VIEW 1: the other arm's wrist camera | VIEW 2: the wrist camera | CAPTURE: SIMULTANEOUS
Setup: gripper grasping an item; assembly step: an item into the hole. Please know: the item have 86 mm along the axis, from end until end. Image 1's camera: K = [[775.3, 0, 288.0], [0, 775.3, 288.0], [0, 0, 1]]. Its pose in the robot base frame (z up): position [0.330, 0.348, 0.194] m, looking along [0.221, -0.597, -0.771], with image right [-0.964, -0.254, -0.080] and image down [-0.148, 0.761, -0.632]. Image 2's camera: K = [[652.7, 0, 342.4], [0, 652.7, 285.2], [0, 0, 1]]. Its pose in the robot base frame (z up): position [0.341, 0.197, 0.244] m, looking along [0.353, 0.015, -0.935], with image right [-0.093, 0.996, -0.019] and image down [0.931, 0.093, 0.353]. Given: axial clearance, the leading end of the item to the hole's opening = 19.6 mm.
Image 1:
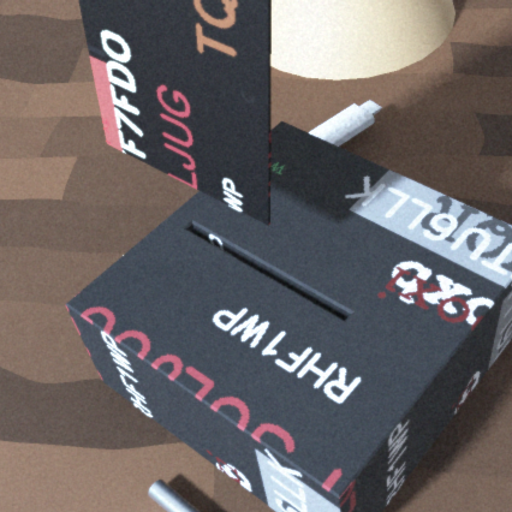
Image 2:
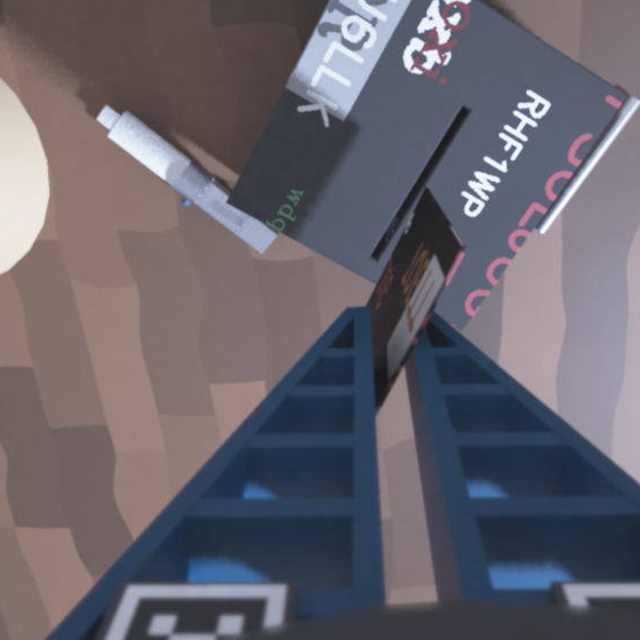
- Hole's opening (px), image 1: (263, 267)
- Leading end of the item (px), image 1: (185, 182)
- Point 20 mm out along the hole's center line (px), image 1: (255, 214)
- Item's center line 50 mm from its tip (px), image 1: (166, 5)
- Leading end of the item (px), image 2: (385, 268)
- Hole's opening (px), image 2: (417, 186)
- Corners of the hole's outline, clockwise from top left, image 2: (462, 105), (469, 110), (376, 260), (370, 256)
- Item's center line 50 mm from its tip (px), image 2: (388, 320)
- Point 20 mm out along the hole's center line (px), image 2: (423, 201)
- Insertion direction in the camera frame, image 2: [0.02, -0.35, 0.94]
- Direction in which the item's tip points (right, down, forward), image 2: [0.05, -0.26, 0.96]
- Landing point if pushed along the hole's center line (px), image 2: (383, 248)
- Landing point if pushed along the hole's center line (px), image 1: (197, 233)

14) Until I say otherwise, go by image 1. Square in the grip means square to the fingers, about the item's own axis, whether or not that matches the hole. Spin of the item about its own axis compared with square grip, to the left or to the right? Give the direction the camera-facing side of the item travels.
Left

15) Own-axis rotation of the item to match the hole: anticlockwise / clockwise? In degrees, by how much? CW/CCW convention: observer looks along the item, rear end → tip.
Clockwise, 5°

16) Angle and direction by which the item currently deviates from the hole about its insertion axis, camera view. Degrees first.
5° counterclockwise

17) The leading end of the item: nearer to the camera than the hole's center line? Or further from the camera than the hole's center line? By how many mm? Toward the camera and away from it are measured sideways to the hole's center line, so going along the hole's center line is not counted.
Further, 17.2 mm

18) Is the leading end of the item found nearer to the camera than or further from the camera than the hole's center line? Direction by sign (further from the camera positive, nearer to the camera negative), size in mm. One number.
17.2

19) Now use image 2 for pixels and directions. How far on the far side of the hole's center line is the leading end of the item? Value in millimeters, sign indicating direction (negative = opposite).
17.4

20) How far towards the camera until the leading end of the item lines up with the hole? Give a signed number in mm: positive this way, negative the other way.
17.4

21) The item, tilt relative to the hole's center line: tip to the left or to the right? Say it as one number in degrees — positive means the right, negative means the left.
0
